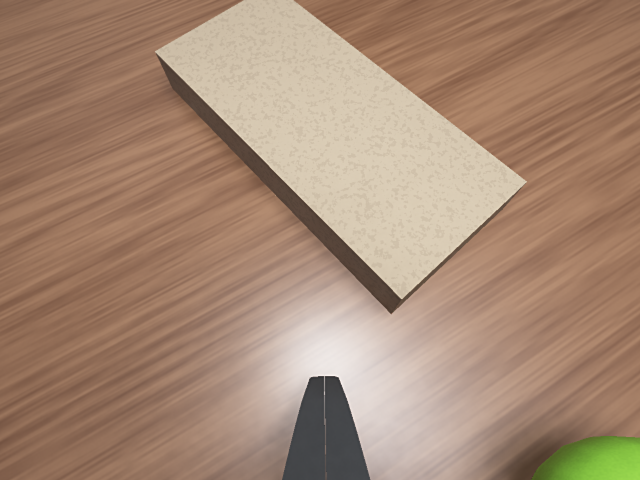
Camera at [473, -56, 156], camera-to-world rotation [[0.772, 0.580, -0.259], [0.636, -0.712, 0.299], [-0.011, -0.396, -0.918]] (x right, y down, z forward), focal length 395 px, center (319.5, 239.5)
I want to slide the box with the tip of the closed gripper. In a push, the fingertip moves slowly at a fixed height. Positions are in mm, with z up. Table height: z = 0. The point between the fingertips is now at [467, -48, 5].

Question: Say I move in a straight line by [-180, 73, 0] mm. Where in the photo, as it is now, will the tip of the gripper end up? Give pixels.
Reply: [148, 42]

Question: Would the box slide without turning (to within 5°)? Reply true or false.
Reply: true

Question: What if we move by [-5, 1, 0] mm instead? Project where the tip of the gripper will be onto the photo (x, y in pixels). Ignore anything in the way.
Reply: [314, 369]

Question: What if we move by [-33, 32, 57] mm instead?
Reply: [303, 189]

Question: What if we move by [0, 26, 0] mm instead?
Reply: [366, 324]

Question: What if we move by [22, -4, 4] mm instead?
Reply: [367, 434]
